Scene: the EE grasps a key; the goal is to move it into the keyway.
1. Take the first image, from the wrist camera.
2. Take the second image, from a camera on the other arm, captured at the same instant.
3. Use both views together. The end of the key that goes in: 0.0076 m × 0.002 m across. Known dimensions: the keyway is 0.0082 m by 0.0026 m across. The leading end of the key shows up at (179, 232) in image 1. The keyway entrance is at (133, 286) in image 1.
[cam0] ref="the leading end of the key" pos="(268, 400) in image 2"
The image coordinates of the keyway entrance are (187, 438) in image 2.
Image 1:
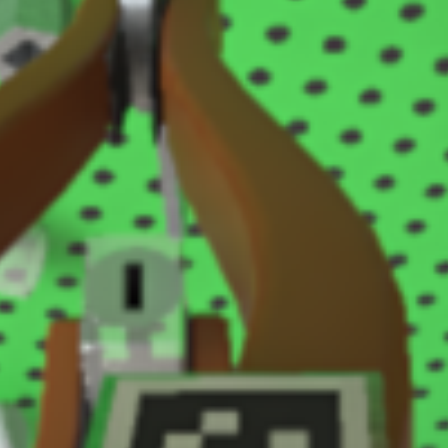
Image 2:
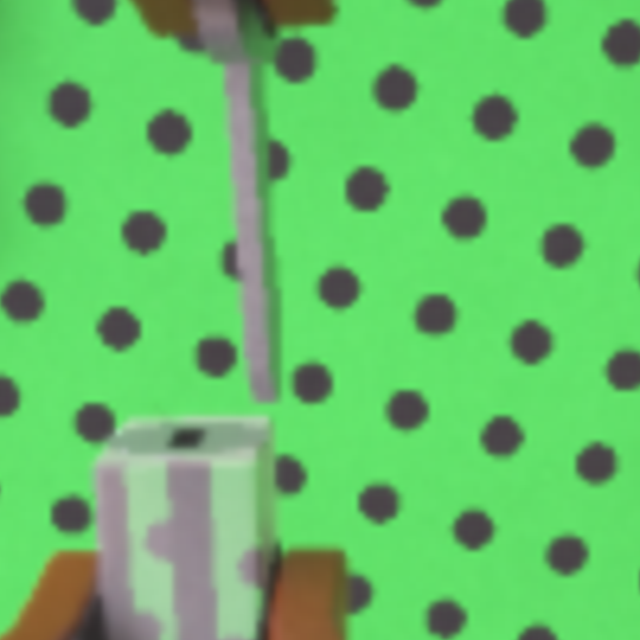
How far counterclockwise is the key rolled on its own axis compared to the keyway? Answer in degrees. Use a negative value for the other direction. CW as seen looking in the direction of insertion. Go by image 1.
-6

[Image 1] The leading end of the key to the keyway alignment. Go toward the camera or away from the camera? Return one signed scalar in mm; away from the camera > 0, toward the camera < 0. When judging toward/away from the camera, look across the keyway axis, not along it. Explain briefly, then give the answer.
Image 1: tip at (179, 232), keyway at (133, 286)
Image 2: tip at (268, 400), keyway at (187, 438)
Let g be the gap along the axis, d the offset away from image 1's camera, and s the offset to the right in image 1
s ≈ 6.8 mm
In image 1 it looks 6.4 mm out along the axis: 0.63 g + 0.77 d - 0.02 s = 6.4
In image 2 it looks 2.9 mm out along the axis: 0.98 g + 0.2 d - 0.01 s = 2.9
Solving: g = 1.6 mm, d = 7.2 mm
So: -7.2

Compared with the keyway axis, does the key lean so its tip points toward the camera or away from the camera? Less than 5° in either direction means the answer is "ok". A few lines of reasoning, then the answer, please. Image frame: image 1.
If it were straight, the key would be seen about 41° from end-on
It's seen about 44° from end-on
Its tail end leans 44 - 41 = 3° away from the camera, so its tip points toward the camera
So: ok

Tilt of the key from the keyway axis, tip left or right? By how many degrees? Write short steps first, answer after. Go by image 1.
Tip at (179, 232)
30 mm back along its center line: (160, 63)
If it were straight, that would be at (168, 69)
The difference has a component of 7.4 px left
At about 8.17 px/mm, that's 7.4 / 8.17 = 0.9 mm
Its tail end leans asin(0.9 / 30) = 2° that way, so its tip points right
So: right, 2°
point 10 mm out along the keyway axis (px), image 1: (128, 236)
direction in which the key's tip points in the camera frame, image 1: [0.04, 0.79, 0.61]
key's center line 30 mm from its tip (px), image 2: (242, 39)
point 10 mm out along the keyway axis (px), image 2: (181, 317)
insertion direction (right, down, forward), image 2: [0.03, 0.96, 0.27]
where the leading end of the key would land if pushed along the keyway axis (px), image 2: (268, 418)
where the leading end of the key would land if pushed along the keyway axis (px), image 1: (180, 239)
